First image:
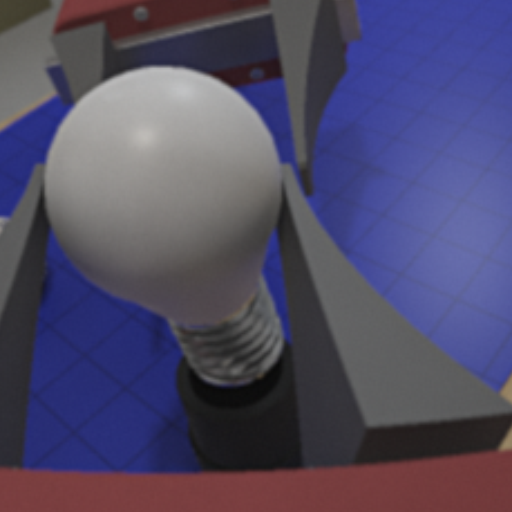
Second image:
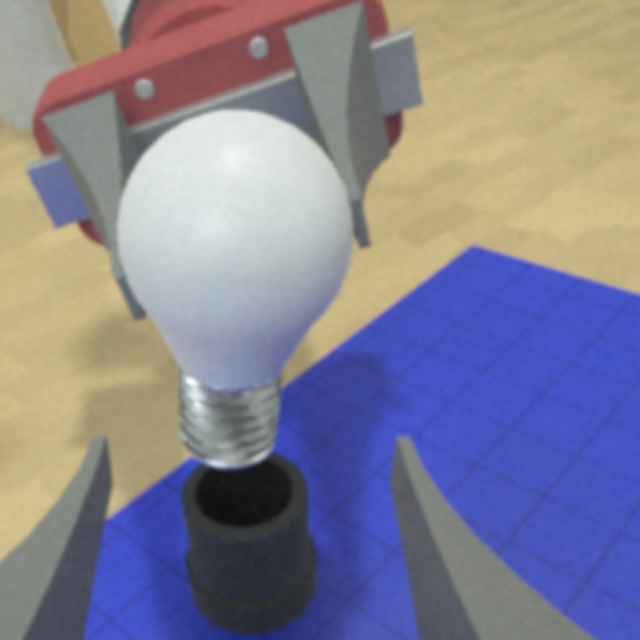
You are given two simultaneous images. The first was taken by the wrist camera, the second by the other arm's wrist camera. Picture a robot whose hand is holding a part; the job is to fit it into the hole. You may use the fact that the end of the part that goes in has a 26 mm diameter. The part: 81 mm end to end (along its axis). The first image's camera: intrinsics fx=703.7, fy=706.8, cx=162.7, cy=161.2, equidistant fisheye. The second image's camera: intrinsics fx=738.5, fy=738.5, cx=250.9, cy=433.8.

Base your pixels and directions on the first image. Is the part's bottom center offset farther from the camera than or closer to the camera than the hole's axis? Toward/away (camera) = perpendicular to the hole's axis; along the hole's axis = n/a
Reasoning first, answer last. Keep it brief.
The first image: bottom at (237, 348), hole at (235, 369)
The second image: bottom at (227, 437), hole at (243, 490)
Let g be the gap along the axis, d the offset away from the first image's camera, and s the offset to the right in the first image
s ≈ 2.1 mm
In the first image it looks 5.3 mm out along the axis: 0.62 g + 0.79 d - 0.01 s = 5.3
In the second image it looks 14.2 mm out along the axis: 0.7 g - 0.7 d - 0.09 s = 14.2
Solving: g = 15.3 mm, d = -5.3 mm
Final answer: Closer
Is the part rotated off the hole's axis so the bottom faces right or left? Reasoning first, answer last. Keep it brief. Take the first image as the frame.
Bottom at (237, 348)
50 mm back along its center line: (173, 209)
If it were straight, that would be at (199, 201)
The difference has a component of 27.2 px left
At about 4.64 px/mm, that's 27.2 / 4.64 = 5.9 mm
Its rear end leans asin(5.9 / 50) = 7° that way, so its bottom points right
Final answer: Right
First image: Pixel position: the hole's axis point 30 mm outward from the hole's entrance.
(216, 298)
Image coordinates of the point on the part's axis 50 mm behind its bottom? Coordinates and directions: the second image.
(234, 265)
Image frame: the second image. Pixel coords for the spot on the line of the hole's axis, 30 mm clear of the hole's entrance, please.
(235, 404)
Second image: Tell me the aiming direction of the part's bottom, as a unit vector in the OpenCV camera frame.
[-0.05, 0.76, 0.64]
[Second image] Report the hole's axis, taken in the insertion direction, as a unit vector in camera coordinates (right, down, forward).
[0.07, 0.75, 0.66]
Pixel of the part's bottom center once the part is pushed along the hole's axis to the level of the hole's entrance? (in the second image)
(232, 479)
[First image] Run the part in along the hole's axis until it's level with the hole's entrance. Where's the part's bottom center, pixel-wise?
(246, 381)
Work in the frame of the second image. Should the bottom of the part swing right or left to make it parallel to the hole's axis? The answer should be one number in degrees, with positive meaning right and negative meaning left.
7
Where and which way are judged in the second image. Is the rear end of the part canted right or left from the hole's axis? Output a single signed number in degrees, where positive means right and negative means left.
7
